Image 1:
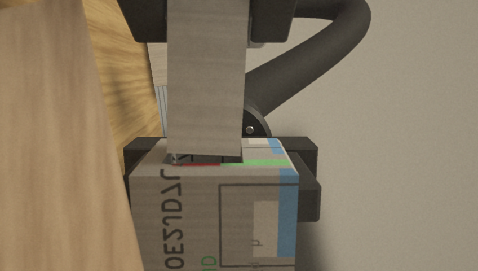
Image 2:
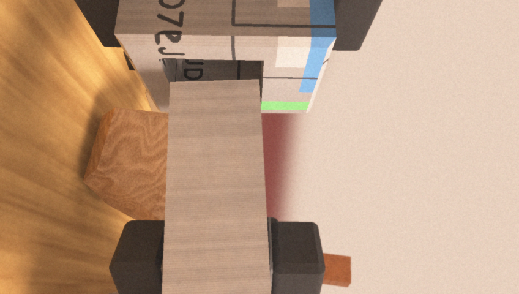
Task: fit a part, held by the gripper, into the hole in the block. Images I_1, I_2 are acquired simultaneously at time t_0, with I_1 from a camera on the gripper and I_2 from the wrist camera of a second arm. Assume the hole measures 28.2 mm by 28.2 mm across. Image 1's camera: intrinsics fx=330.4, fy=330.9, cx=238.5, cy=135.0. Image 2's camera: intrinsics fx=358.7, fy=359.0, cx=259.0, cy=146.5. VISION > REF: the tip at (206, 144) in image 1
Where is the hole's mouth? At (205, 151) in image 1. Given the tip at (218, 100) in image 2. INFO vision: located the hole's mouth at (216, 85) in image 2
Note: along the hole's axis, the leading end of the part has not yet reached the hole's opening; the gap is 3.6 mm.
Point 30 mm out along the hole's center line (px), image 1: (203, 72)
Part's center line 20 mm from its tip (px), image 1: (208, 91)
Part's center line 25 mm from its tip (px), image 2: (219, 179)
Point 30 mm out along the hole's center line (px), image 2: (211, 181)
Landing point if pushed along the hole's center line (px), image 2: (219, 90)
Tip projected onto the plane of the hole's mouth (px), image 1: (206, 153)
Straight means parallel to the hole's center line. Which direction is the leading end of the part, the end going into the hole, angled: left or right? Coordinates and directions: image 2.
left
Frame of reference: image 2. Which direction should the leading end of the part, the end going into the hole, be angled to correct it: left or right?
right
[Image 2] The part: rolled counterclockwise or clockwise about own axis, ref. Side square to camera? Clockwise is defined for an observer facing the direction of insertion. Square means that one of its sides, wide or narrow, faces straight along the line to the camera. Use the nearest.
Counterclockwise
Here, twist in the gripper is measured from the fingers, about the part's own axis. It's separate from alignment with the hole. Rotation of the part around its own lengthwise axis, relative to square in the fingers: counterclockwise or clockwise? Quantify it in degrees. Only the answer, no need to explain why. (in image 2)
0°
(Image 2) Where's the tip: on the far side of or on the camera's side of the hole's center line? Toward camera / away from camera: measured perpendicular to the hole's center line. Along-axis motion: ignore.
Far side
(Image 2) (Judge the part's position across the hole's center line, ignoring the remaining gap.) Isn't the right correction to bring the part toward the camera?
Yes
